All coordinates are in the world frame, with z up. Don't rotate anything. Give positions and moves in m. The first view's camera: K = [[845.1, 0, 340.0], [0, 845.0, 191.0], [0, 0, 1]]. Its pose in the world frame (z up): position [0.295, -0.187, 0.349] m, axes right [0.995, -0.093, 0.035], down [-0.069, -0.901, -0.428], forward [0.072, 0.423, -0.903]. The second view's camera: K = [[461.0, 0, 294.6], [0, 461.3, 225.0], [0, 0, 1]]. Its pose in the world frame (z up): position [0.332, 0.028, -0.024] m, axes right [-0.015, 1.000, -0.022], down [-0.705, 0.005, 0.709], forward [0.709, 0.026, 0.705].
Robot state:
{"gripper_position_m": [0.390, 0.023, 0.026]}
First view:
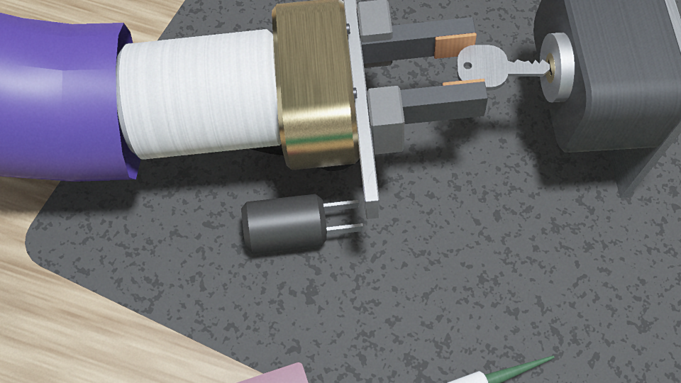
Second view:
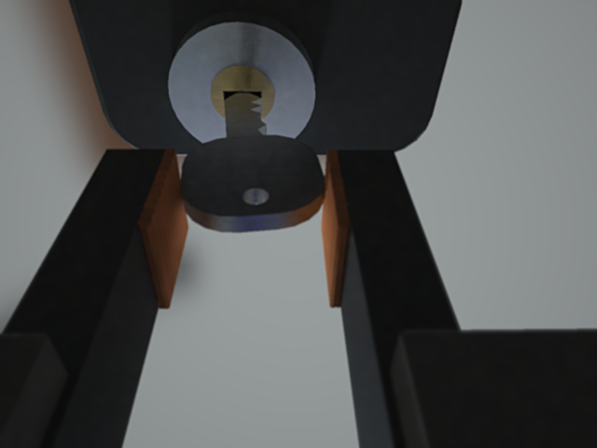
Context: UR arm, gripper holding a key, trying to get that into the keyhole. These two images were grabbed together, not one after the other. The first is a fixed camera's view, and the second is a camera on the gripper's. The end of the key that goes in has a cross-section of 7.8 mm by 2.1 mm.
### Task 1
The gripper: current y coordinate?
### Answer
0.023 m
